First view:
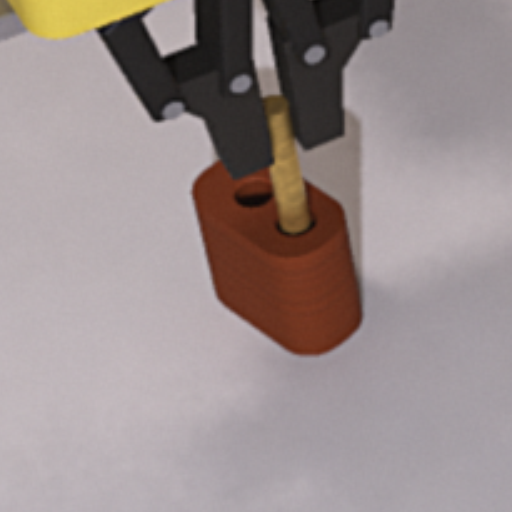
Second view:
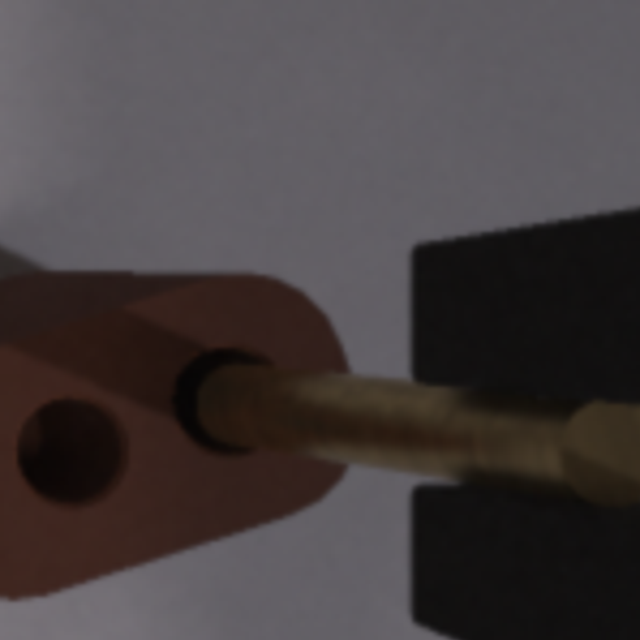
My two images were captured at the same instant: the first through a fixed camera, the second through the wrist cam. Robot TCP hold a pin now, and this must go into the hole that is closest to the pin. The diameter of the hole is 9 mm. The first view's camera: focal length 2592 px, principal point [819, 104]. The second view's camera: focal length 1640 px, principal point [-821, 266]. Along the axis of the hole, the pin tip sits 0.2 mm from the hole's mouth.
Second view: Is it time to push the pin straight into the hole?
Yes. It's lined up and straight, so slide it straight in.
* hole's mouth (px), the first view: [295, 220]
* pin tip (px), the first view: [295, 222]
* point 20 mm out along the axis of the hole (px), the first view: [283, 157]
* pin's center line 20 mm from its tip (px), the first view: [283, 159]
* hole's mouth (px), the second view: [228, 400]
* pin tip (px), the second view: [237, 404]
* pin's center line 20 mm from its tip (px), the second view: [414, 427]
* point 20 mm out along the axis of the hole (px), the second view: [404, 422]
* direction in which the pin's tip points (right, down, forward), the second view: [0.00, 0.00, 1.00]
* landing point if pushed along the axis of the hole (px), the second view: [235, 404]
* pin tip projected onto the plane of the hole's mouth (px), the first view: [295, 222]

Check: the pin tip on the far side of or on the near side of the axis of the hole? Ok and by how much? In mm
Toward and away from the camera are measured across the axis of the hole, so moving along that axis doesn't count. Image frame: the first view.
0.7 mm to the near side

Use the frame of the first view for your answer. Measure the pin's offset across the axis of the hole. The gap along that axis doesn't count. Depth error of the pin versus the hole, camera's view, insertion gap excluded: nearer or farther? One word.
nearer
